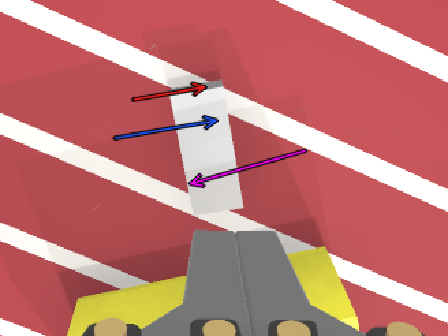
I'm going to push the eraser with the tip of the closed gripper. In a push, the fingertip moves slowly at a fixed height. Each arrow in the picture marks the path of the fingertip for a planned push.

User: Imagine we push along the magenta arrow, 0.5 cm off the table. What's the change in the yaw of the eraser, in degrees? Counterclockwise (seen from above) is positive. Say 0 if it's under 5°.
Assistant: -50
